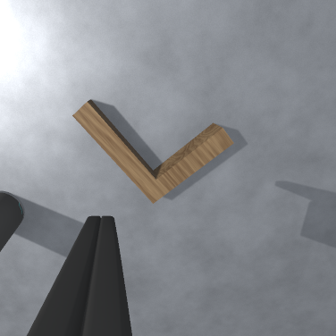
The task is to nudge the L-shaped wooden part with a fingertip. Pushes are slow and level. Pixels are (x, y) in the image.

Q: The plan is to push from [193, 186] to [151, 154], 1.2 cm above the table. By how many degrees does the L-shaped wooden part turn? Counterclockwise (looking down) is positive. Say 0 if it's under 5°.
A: 0
